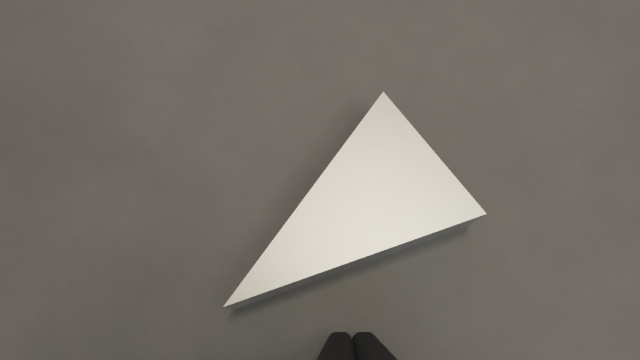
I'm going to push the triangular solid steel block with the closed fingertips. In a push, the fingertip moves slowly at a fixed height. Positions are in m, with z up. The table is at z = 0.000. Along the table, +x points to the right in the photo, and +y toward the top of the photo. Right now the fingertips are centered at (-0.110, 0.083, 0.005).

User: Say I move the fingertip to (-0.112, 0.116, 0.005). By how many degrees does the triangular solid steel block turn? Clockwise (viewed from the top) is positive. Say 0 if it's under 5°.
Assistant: 21
